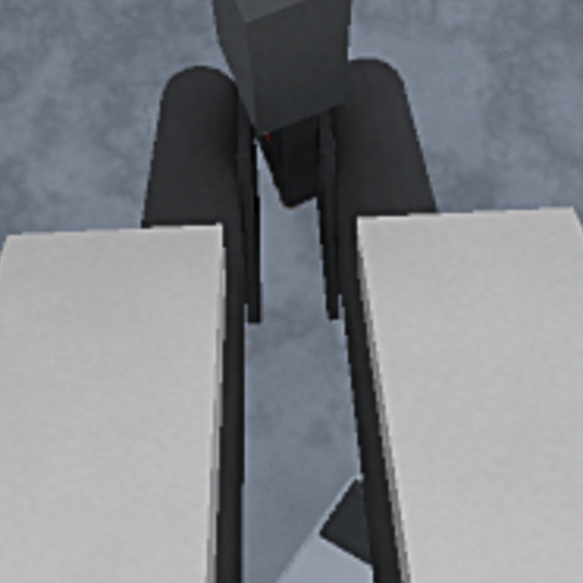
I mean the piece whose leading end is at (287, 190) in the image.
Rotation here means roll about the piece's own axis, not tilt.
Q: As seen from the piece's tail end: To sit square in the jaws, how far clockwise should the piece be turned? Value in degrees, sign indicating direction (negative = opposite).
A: 20
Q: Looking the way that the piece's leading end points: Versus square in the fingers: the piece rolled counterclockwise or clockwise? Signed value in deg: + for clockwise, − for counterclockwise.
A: -20
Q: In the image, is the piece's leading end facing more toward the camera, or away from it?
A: Away
